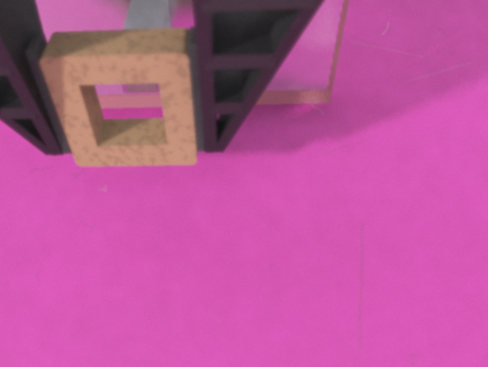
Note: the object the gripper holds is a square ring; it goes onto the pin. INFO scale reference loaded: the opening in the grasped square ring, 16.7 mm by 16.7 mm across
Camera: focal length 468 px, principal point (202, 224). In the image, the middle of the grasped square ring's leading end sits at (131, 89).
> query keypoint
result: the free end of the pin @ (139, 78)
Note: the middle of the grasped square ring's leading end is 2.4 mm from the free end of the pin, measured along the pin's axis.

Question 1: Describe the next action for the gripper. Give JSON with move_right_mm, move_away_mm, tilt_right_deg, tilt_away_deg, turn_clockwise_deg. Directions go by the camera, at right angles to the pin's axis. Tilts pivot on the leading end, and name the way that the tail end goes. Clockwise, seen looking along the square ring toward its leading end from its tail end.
{"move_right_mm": 1.3, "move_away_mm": -1.9, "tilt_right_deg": 0, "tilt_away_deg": 0, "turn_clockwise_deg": 0}
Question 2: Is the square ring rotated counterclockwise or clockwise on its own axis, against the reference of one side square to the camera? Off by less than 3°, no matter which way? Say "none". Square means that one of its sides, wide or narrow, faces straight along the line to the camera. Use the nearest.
Counterclockwise
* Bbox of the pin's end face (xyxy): [121, 64, 156, 91]
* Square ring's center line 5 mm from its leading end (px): (128, 102)
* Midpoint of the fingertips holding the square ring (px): (135, 143)
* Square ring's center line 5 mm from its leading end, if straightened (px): (128, 102)
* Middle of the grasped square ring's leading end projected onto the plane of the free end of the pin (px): (132, 83)
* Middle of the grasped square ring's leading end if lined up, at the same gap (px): (138, 84)
